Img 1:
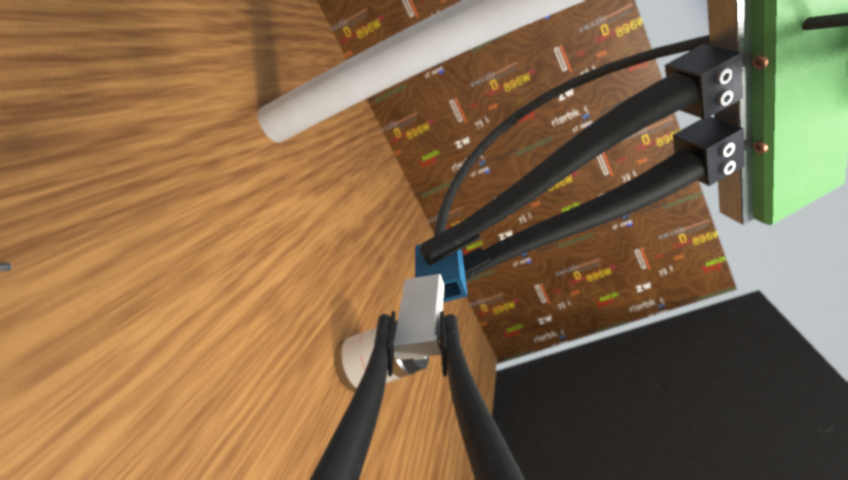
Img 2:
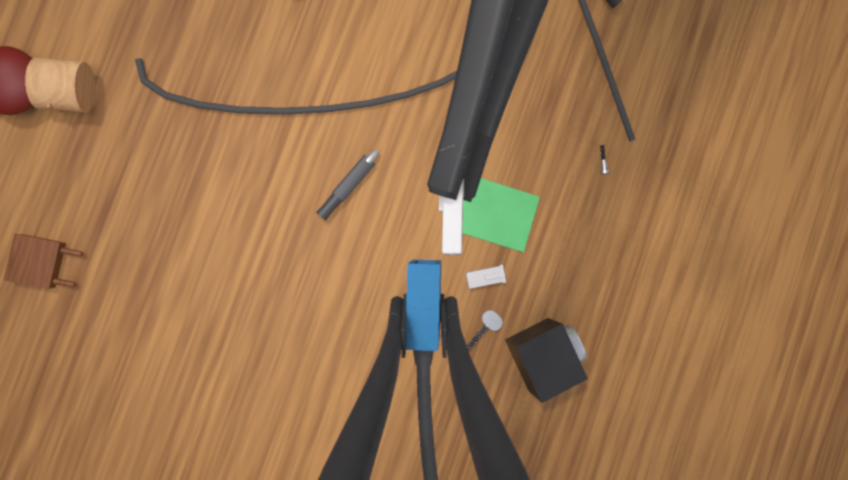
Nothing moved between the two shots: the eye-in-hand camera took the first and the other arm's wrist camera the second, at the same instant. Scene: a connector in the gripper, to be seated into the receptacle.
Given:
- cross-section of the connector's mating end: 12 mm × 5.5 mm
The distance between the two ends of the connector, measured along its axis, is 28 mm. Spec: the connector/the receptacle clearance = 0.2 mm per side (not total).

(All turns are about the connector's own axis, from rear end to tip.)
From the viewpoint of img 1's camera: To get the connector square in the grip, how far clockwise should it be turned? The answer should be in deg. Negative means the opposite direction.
17
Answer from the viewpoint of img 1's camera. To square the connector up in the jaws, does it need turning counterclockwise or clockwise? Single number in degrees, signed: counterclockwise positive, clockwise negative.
-17
